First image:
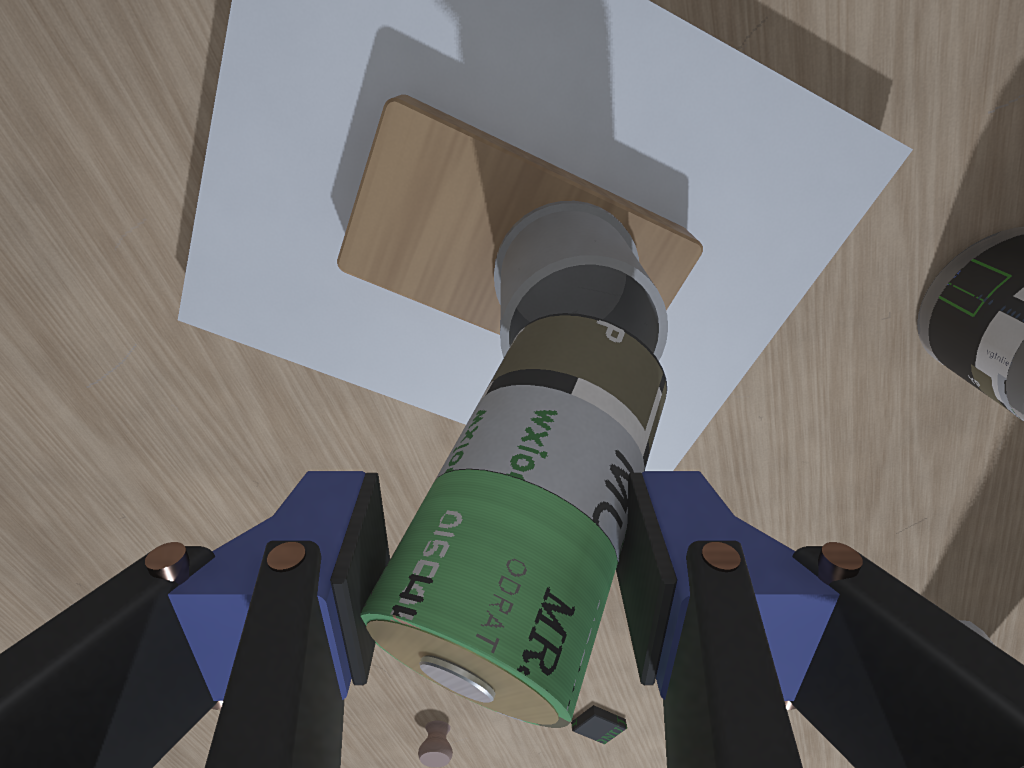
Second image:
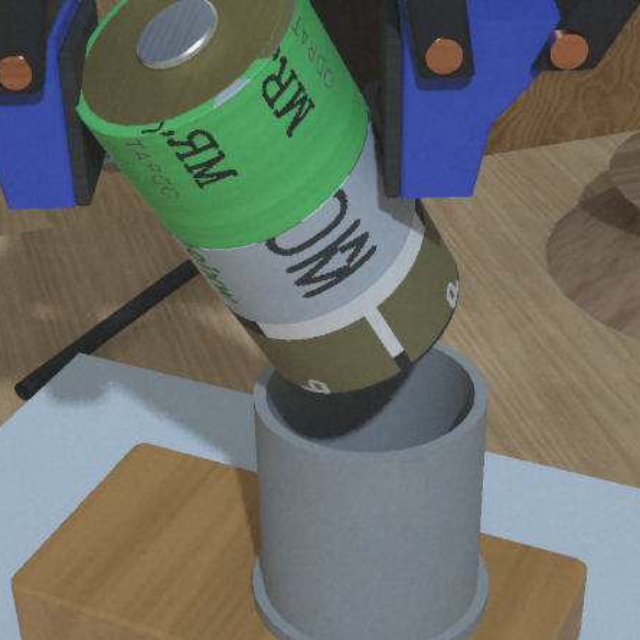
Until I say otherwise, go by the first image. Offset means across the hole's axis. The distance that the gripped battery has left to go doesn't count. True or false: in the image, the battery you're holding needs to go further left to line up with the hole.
False
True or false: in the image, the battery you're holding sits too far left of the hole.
True
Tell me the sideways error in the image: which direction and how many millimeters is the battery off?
Left, 1.6 mm
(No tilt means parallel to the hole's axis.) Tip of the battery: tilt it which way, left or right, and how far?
27° to the left
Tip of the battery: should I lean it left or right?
Left.
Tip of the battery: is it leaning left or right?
Right.
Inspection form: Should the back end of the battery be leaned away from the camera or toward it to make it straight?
The back end should be leaned 12° toward the camera.
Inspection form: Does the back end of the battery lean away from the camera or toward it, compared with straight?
The back end leans 12° away from the camera.
